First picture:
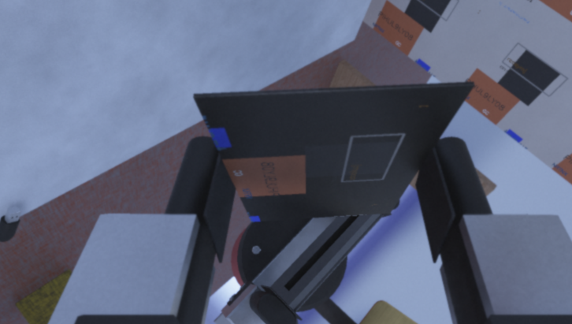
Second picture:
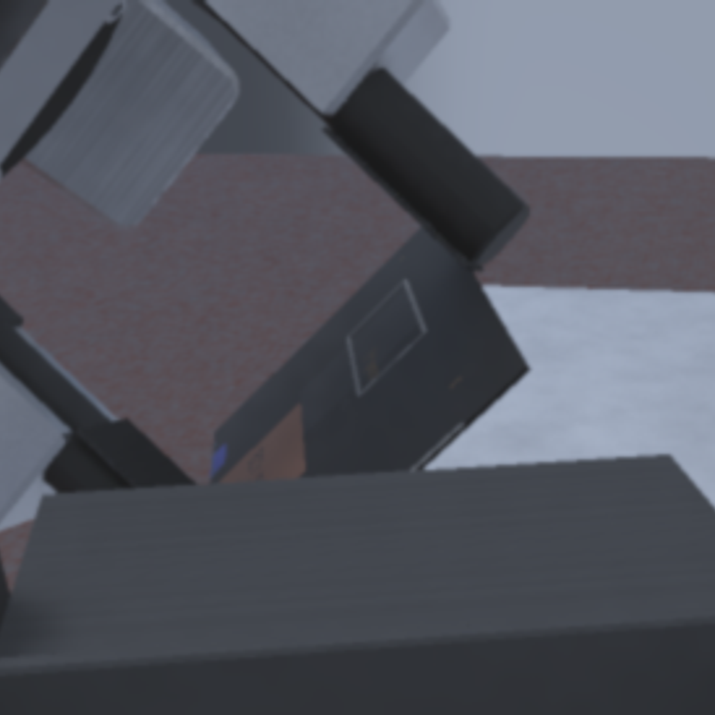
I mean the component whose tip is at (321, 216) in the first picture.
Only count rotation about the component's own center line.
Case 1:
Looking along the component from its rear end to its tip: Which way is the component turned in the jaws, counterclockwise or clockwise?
Counterclockwise
